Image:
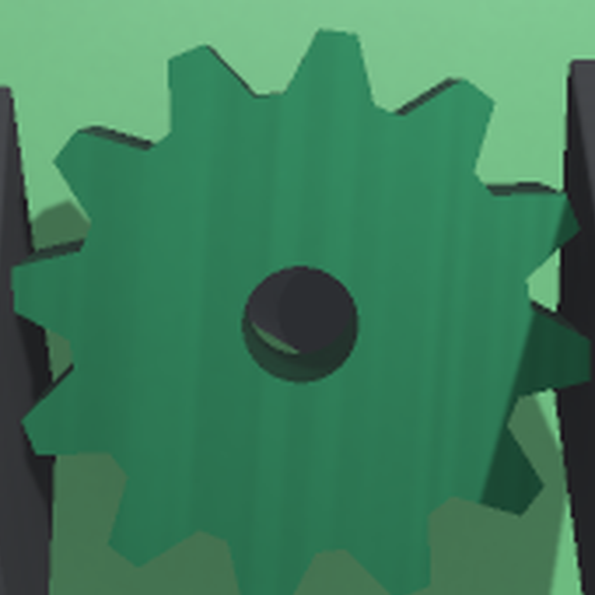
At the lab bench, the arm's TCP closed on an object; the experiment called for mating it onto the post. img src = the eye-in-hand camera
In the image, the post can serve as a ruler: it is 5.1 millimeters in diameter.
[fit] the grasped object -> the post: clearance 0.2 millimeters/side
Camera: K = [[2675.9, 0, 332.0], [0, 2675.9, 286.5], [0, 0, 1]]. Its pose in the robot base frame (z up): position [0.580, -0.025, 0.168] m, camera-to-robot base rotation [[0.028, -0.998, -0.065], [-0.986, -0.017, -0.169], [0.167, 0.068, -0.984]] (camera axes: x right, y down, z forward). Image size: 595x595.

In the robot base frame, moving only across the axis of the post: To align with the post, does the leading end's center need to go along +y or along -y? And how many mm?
-y, 1.8 mm

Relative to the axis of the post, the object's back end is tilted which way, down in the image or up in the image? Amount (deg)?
down, 1°

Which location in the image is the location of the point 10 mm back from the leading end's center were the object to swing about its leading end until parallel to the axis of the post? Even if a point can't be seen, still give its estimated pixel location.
(331, 316)

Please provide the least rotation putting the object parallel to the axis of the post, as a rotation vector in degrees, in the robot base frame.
[9, 1, 0]

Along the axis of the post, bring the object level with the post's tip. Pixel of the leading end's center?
(292, 297)

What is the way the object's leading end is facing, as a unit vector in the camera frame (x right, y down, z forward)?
[-0.02, -0.08, 1.00]

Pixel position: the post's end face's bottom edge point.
(325, 359)

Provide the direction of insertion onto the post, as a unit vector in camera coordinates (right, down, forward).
[-0.17, -0.07, 0.98]

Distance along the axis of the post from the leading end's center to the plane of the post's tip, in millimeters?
Unclear when looking along the axis: roughly 0 to 9 mm. A look from the side would settle it.

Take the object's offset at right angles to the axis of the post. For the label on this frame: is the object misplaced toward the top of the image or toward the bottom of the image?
Top

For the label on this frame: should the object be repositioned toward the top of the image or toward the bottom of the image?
Bottom

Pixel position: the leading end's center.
(299, 300)

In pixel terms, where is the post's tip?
(325, 311)

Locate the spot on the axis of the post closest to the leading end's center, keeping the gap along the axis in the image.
(332, 315)

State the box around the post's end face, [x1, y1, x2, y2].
[278, 264, 372, 359]

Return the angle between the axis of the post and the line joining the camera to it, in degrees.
10°

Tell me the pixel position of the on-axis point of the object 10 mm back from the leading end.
(300, 318)

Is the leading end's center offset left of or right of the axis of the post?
left

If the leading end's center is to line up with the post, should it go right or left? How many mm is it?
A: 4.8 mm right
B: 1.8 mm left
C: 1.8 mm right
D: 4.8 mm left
C

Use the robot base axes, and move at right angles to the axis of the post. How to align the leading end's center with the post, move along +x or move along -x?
-x
